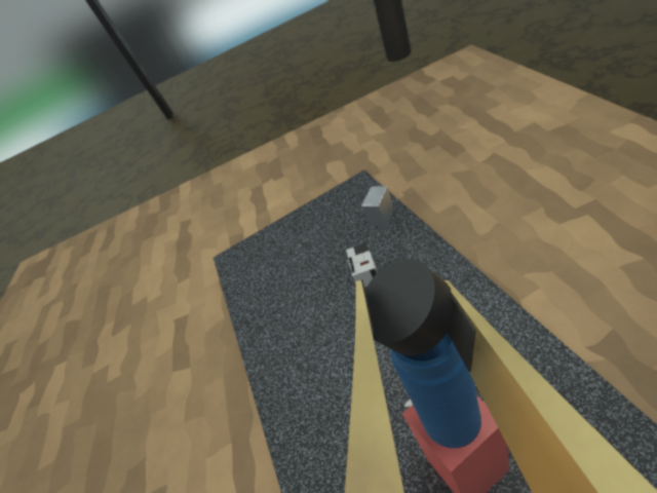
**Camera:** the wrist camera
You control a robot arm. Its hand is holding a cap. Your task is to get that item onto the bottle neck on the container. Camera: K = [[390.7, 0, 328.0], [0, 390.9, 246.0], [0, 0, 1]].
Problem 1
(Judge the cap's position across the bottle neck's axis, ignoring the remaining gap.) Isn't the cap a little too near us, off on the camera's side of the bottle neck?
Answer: No
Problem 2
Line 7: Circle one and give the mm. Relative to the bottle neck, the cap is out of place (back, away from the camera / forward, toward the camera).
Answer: Back, away from the camera, 1.2 mm
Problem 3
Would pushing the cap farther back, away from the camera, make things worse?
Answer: Yes
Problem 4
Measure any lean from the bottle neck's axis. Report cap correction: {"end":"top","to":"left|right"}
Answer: {"end":"top","to":"right"}
